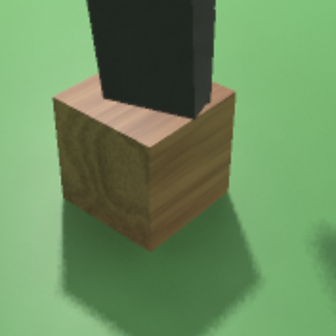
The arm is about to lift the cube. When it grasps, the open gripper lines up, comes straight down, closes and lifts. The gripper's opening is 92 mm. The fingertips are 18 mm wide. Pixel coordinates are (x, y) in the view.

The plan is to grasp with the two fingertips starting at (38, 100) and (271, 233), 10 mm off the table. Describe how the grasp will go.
It's held firmly, and lifts cleanly.
